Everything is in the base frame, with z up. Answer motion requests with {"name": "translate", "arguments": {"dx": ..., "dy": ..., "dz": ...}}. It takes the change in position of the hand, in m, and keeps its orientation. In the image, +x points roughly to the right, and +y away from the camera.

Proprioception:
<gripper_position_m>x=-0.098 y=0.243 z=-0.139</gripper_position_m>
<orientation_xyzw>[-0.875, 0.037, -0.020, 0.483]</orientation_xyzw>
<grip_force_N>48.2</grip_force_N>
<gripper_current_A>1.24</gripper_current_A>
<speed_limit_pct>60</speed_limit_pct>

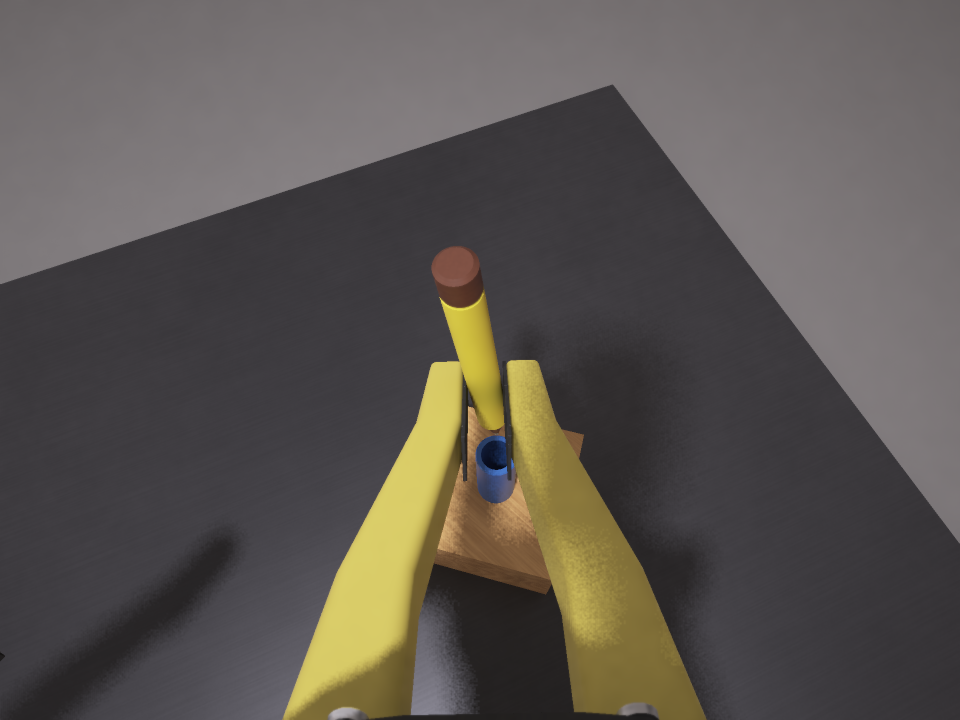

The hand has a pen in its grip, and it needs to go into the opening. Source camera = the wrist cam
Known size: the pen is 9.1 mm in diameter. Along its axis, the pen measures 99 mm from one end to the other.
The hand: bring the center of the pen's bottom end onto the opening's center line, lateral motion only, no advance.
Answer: {"name": "translate", "arguments": {"dx": 0.000, "dy": -0.001, "dz": 0.000}}
